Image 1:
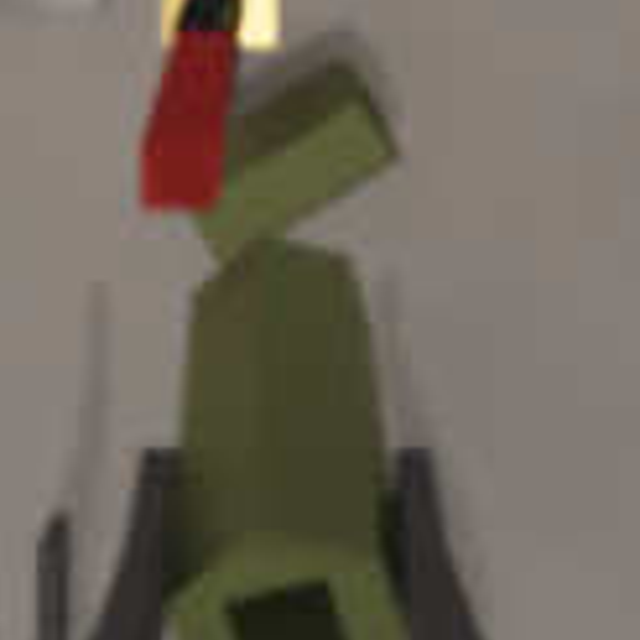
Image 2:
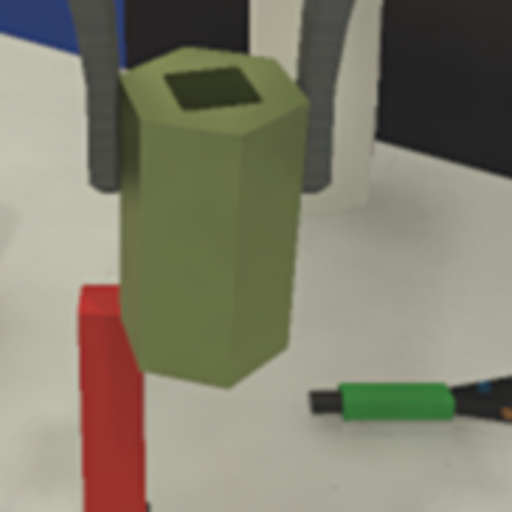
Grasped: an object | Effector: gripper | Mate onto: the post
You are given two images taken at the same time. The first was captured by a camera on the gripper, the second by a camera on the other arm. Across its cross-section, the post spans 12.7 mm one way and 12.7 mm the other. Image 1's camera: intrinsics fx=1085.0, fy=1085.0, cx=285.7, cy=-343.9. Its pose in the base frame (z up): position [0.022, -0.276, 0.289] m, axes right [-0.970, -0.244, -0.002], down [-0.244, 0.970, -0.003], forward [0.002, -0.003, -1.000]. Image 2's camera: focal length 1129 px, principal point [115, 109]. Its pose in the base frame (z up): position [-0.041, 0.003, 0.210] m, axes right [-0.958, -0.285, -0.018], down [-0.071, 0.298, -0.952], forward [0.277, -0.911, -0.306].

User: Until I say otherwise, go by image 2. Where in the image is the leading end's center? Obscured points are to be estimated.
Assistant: [202, 332]
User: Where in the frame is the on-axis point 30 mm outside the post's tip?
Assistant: [108, 156]
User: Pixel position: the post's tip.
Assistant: [111, 299]
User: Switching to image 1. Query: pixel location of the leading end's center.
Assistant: [282, 311]
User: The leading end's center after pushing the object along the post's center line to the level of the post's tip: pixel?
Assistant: [282, 296]
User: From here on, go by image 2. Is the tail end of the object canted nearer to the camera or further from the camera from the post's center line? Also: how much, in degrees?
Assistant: 11 degrees nearer
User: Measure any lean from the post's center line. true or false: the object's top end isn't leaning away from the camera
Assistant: true
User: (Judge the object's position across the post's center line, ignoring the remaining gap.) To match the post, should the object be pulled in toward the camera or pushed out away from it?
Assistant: Pushed out
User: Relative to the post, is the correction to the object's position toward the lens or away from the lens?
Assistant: Away from the lens
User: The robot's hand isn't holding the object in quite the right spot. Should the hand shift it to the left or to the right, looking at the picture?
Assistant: It should shift it to the left.
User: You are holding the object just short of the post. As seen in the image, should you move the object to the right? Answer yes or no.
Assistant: No
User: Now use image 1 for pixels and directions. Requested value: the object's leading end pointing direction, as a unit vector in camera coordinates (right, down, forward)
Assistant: [-0.02, -0.19, 0.98]
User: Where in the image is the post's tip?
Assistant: [179, 172]
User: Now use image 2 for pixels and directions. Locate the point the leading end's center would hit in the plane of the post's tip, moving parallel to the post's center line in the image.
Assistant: [202, 353]
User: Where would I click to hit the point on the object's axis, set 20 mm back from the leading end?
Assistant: [206, 240]
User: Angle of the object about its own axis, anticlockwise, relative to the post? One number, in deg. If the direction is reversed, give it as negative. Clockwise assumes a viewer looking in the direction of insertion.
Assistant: 15
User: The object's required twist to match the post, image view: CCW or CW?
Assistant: CW
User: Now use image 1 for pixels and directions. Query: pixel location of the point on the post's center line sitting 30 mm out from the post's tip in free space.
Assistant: [158, 273]
